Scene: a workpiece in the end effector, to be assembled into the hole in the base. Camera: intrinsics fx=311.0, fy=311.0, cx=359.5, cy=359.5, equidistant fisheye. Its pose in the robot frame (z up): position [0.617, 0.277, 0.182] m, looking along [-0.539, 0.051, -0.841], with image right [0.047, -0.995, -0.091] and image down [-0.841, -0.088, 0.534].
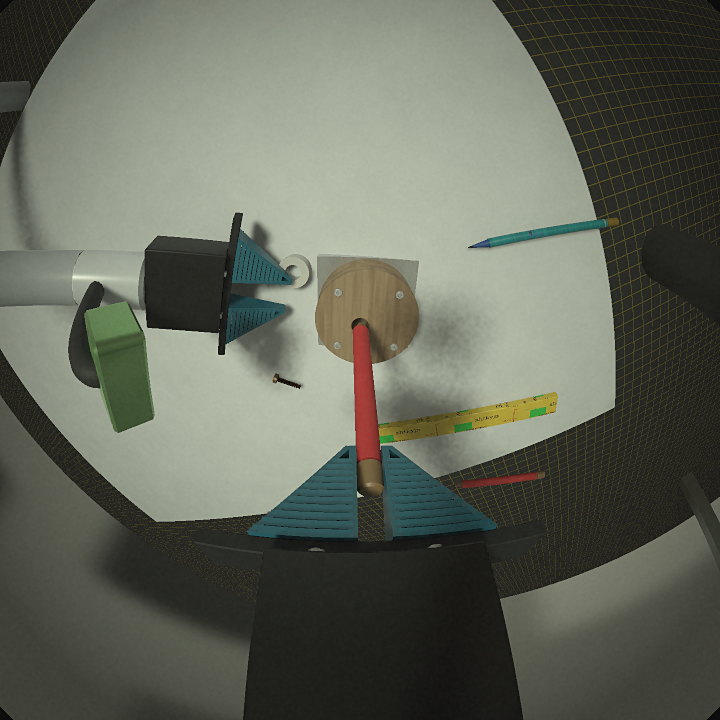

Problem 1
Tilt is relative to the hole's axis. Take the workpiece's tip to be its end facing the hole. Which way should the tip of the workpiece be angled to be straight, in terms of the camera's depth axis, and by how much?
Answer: Away from the camera, 3.5°
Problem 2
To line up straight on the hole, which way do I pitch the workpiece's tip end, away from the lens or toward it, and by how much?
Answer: Away from the lens, 3.5°
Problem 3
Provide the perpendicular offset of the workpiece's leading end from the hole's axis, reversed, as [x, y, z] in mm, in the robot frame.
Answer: [-7.0, -0.5, -0.1]
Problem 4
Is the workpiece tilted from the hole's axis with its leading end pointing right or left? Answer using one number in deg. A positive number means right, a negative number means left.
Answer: -0.5
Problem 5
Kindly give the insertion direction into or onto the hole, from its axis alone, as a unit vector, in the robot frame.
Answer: [0.00, 0.11, -0.99]
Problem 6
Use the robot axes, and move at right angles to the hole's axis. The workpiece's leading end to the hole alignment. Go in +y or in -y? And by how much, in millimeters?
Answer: -y, 0.5 mm
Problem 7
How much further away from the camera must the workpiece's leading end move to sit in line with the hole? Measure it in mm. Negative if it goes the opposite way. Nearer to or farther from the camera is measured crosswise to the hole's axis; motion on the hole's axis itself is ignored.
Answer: 7.0
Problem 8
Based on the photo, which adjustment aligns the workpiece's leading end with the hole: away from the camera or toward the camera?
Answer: Away
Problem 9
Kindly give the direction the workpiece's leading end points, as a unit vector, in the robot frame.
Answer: [0.06, 0.12, -0.99]
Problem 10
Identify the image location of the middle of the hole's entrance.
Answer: (360, 326)
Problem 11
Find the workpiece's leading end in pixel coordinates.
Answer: (360, 322)
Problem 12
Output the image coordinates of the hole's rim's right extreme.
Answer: (368, 325)
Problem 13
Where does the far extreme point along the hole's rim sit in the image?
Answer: (360, 333)
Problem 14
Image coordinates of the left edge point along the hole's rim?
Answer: (351, 326)
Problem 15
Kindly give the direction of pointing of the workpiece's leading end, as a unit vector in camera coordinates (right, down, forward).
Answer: [-0.03, -0.59, 0.81]
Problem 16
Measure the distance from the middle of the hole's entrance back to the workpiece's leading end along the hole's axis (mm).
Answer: 7.7 mm
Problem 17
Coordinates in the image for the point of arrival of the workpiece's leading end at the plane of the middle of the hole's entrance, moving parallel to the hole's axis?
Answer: (359, 317)
